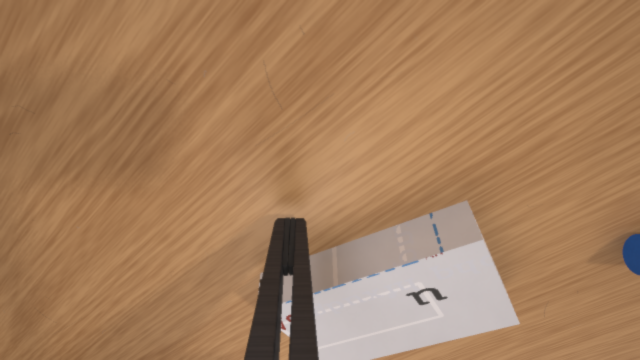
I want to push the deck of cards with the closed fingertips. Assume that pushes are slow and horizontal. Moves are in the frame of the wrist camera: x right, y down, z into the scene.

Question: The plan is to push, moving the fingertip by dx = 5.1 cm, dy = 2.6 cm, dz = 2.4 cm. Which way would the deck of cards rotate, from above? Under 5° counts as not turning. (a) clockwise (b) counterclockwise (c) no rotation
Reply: a

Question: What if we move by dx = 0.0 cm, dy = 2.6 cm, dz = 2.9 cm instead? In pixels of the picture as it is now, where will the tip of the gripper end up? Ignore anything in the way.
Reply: (295, 274)

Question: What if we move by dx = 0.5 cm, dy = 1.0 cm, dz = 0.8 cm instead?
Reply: (305, 246)

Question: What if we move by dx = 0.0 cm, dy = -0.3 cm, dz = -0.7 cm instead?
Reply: (289, 216)

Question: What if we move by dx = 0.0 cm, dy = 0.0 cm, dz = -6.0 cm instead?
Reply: (269, 253)
